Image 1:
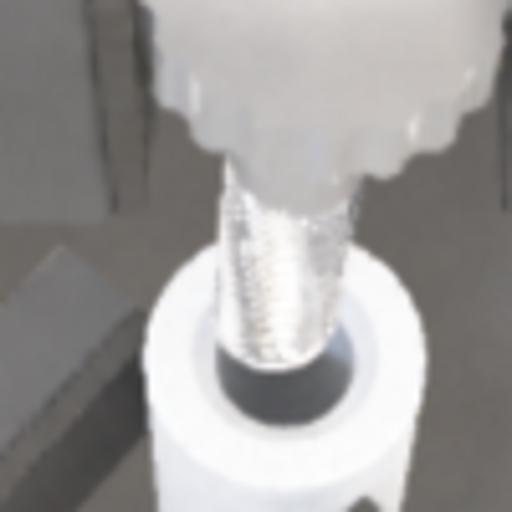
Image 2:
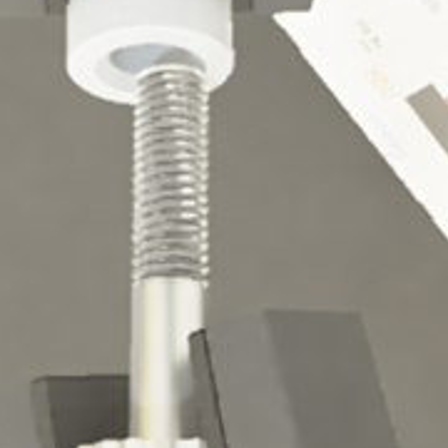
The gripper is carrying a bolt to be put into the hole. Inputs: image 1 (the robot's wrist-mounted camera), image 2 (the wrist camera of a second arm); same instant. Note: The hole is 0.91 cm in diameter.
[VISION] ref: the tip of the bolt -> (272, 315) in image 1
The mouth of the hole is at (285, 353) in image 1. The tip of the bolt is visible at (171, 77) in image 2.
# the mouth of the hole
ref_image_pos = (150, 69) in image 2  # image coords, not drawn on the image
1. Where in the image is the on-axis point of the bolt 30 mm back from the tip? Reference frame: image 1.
(305, 103)
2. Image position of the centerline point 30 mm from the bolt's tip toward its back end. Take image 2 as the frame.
(170, 352)
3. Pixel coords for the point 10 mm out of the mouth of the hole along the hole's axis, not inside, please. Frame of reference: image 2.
(151, 154)
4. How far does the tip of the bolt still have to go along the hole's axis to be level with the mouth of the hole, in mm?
0.3 mm
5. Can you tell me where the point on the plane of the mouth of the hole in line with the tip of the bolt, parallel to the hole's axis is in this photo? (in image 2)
(171, 74)
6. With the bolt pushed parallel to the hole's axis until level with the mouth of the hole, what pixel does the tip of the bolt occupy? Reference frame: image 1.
(272, 316)
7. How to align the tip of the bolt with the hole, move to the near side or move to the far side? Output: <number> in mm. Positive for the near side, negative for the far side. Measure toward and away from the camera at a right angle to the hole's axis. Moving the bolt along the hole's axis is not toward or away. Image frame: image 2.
1.4
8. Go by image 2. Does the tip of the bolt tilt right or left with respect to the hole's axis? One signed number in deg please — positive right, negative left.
1
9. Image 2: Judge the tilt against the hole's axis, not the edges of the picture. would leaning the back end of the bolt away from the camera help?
no
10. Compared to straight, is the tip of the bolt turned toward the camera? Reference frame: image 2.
Yes
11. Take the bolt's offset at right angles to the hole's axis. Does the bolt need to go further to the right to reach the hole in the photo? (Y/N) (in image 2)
N
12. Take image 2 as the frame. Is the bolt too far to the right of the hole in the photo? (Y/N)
Y
